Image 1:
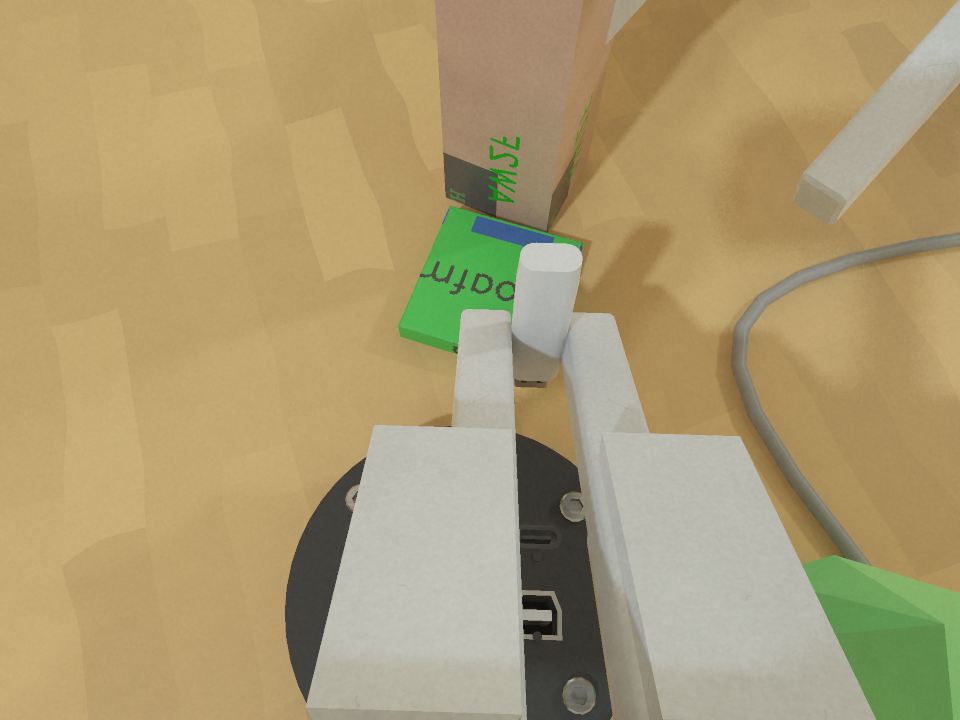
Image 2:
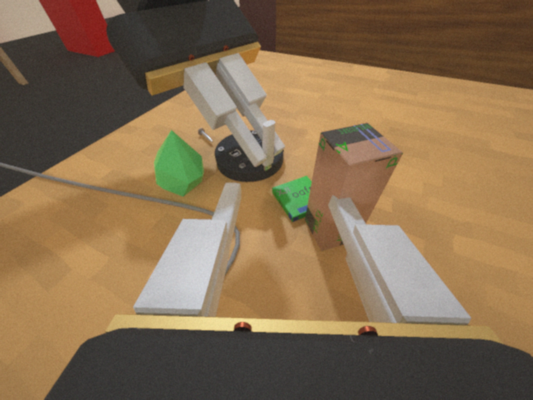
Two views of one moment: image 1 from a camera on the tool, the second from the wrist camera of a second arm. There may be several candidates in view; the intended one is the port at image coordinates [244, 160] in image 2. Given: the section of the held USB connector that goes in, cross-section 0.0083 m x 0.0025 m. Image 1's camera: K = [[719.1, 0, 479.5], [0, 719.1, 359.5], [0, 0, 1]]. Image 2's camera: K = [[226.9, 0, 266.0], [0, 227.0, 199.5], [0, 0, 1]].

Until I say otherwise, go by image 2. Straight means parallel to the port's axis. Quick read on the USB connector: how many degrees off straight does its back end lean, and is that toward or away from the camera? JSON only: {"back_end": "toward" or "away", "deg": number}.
{"back_end": "toward", "deg": 3}
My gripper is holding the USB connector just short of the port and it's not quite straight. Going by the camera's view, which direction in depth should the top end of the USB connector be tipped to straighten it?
Away from the camera
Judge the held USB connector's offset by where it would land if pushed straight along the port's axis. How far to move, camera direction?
25.3 mm away from the camera.
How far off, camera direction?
25.3 mm too close to the camera.
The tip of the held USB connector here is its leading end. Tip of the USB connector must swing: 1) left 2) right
2
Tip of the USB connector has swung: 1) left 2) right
1
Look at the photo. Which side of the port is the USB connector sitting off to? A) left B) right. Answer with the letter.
B
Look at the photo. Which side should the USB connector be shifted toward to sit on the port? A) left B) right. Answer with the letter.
A
